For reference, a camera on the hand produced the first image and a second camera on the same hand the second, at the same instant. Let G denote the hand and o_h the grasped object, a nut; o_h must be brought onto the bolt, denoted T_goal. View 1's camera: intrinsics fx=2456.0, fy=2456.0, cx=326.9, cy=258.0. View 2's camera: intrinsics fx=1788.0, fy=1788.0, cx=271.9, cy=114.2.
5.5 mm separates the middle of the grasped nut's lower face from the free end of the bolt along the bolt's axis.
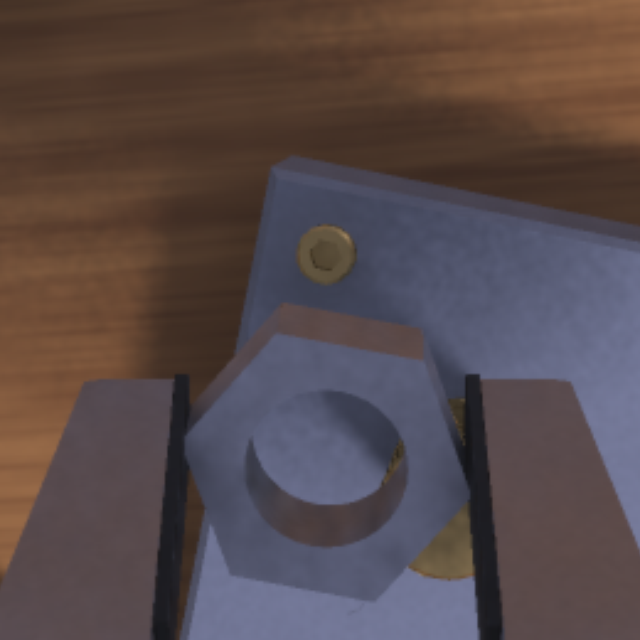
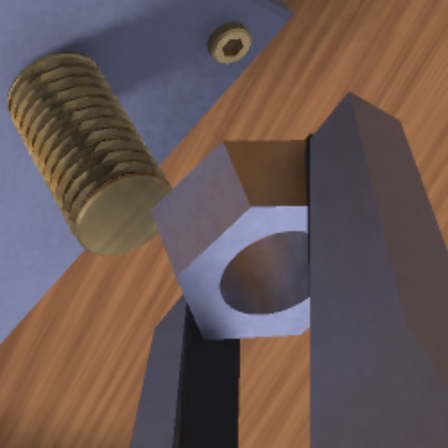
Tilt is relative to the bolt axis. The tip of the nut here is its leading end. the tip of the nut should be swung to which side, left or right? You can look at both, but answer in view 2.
left

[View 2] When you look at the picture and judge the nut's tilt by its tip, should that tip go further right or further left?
The tip should go further left.

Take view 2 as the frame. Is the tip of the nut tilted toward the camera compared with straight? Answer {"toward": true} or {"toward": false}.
{"toward": false}

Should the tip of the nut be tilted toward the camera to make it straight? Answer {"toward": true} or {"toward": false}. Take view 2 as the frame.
{"toward": true}

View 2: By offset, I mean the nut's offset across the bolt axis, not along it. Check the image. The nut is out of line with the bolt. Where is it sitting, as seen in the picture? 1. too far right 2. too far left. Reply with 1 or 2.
1

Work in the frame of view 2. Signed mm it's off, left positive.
-9.9 mm
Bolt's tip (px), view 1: (448, 511)
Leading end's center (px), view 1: (329, 430)
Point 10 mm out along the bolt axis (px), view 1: (440, 543)
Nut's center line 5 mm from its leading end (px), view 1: (327, 453)
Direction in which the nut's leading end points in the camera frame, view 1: [0.03, -0.21, 0.98]
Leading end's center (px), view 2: (247, 205)
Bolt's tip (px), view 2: (126, 218)
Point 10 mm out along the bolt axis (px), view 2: (169, 293)
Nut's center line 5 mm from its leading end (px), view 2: (264, 244)
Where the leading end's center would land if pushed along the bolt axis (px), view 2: (222, 165)
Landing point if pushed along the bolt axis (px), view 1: (337, 416)

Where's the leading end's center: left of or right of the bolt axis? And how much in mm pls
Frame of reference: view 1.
7.5 mm left
